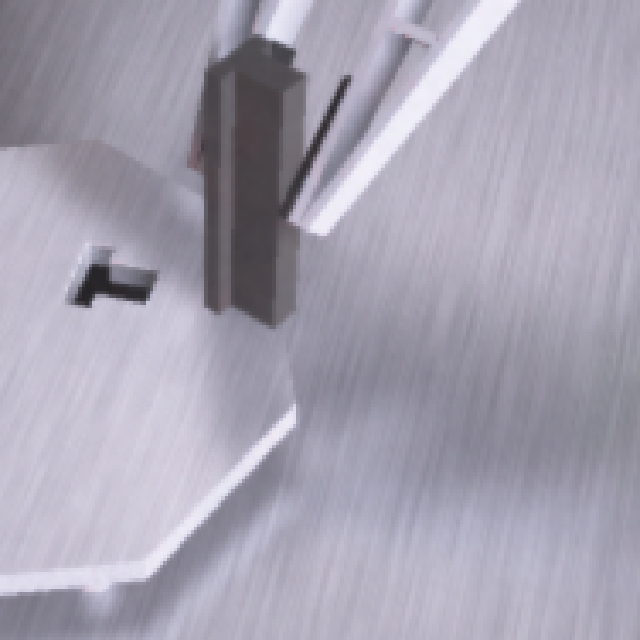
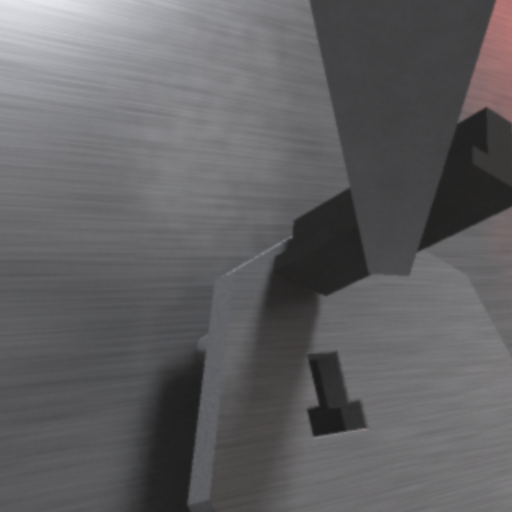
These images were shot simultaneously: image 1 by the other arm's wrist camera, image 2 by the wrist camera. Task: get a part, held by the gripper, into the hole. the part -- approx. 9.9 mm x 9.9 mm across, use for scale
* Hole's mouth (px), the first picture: [114, 279]
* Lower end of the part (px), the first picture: [255, 303]
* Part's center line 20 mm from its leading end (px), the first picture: [259, 187]
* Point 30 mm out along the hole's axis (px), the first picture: [99, 115]
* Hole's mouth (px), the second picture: [332, 391]
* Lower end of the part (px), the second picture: [303, 254]
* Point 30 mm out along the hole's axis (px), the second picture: [507, 329]
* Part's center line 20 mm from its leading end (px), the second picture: [395, 204]
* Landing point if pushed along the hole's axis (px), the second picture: [299, 256]
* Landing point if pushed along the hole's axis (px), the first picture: [255, 307]
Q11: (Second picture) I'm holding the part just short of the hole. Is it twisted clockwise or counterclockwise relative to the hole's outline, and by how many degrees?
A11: Clockwise, 24 degrees.
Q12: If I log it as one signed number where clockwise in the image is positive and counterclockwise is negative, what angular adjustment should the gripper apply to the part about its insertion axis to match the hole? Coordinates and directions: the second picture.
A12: -24°
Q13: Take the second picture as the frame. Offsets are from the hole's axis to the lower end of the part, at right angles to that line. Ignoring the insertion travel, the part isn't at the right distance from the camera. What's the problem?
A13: It's too far from the camera.
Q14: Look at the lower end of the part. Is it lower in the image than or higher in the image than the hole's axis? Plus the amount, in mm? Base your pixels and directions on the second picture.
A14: Higher, 19.5 mm
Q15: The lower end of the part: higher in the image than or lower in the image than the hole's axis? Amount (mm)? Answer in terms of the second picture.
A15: Higher, 19.5 mm
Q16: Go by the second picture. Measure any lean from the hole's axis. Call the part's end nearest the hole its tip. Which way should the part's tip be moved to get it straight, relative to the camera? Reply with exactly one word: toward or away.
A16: toward
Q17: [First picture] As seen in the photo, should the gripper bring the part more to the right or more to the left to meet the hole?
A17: It should bring it more to the left.
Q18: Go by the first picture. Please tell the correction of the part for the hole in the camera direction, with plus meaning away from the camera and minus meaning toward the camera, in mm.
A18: +6.3 mm
